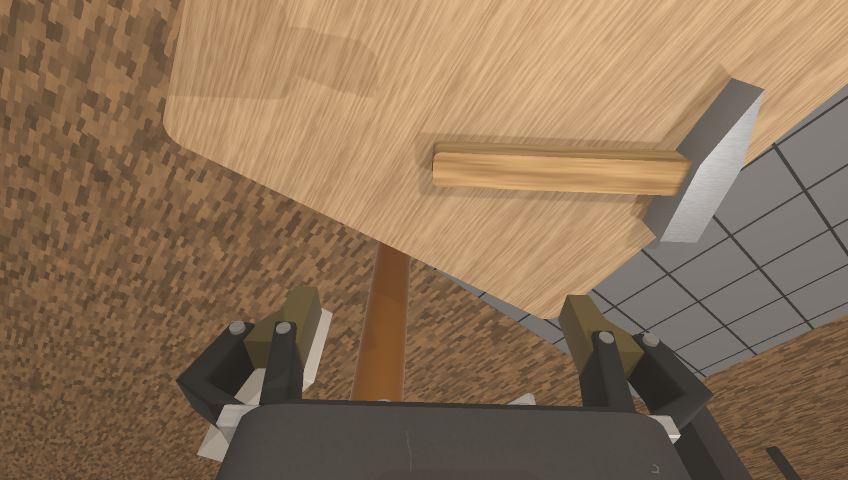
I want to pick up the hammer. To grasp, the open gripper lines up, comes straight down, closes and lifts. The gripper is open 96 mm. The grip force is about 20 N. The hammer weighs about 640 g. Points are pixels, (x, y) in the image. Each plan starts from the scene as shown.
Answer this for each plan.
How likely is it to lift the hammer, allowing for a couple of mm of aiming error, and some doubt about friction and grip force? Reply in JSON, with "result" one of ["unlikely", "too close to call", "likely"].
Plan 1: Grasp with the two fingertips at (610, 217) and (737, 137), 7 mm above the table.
{"result": "too close to call"}
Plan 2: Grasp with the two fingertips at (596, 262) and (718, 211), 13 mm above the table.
{"result": "unlikely"}
